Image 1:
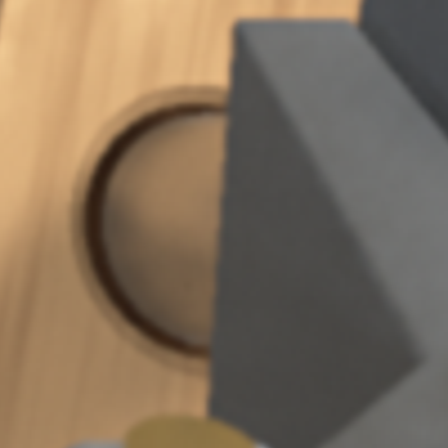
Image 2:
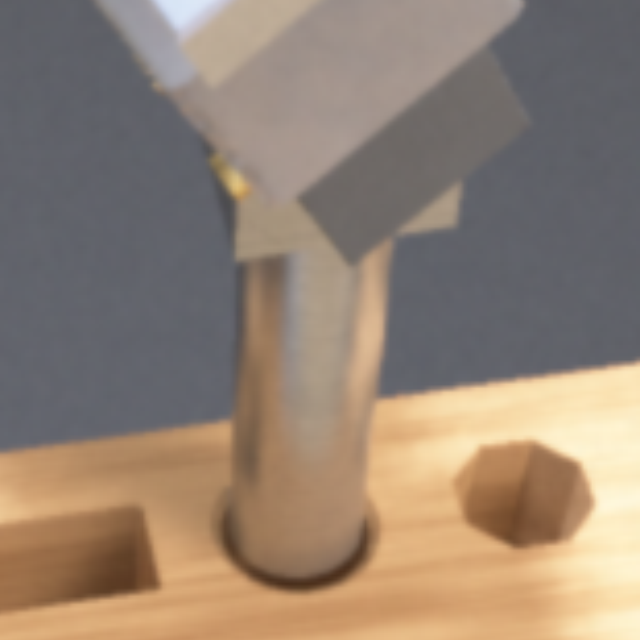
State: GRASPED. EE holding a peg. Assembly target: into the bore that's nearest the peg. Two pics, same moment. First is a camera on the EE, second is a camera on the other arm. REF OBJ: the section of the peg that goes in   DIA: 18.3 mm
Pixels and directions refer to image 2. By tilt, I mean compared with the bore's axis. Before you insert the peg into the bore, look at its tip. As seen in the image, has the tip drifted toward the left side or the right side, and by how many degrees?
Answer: The right side, 2 degrees
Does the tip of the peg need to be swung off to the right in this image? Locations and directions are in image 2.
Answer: No.
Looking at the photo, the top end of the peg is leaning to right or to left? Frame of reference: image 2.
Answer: left
